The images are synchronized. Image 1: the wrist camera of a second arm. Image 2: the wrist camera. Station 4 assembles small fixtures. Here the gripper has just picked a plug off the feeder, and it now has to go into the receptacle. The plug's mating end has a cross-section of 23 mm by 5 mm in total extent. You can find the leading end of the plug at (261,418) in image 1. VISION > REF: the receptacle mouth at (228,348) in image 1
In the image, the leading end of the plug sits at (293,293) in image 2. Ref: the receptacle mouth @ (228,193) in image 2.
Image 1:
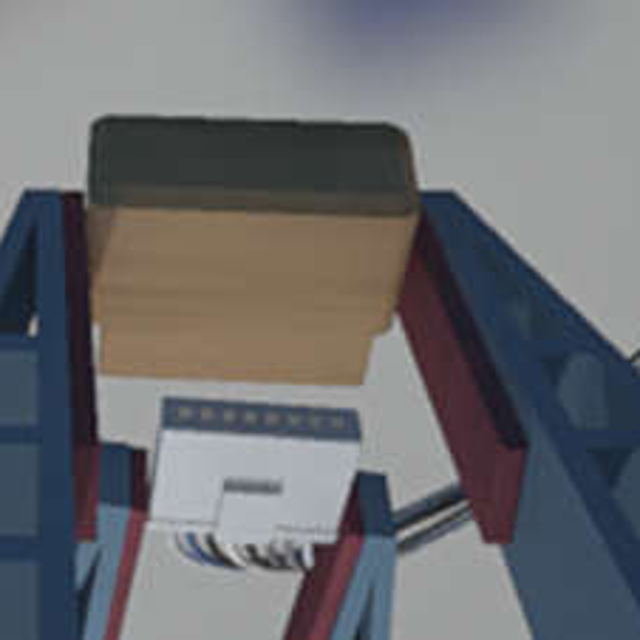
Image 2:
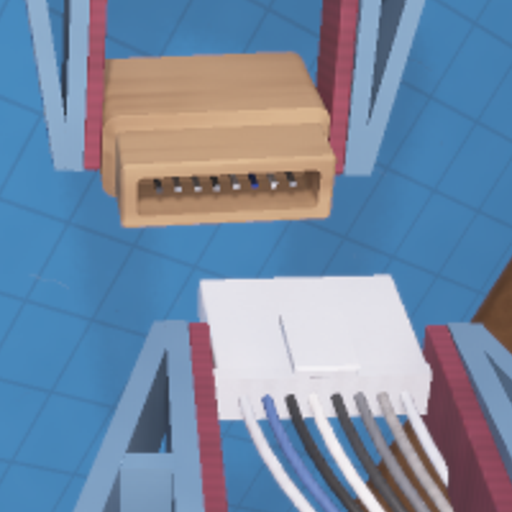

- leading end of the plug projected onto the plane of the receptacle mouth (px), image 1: (276,321)
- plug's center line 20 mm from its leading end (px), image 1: (240,516)
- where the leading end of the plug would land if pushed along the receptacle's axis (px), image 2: (266,216)
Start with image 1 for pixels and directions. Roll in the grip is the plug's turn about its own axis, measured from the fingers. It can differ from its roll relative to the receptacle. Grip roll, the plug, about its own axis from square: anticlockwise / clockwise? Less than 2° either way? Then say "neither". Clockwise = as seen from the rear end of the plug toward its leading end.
neither
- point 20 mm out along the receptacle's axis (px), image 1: (216,456)
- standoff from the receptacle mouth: 17.5 mm
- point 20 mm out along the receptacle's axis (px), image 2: (257,281)
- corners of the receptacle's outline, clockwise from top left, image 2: (137,178), (321,170), (317,208), (136,216)
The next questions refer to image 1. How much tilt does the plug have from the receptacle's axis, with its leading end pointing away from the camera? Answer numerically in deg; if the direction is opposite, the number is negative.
2
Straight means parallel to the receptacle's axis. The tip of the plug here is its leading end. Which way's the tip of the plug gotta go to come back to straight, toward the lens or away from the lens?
Toward
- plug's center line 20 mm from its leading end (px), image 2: (324,396)
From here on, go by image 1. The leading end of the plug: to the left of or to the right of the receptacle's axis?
right
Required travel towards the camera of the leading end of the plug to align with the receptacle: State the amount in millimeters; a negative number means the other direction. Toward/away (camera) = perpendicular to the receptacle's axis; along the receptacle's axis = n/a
4.5
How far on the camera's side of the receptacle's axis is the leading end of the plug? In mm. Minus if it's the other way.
-4.5
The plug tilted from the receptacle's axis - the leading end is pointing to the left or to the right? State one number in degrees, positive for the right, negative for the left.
2
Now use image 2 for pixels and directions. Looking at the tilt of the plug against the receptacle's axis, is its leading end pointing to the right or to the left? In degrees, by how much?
right, 2°
